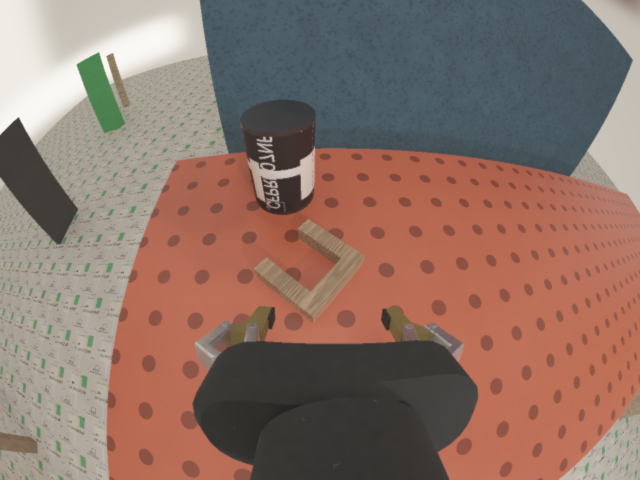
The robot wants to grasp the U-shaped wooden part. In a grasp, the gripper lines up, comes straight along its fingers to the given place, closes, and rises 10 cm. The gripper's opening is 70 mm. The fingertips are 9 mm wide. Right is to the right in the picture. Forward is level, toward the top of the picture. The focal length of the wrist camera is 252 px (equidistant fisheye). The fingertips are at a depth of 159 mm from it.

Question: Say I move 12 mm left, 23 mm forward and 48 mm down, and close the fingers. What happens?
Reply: It slips out of the fingers as they lift.
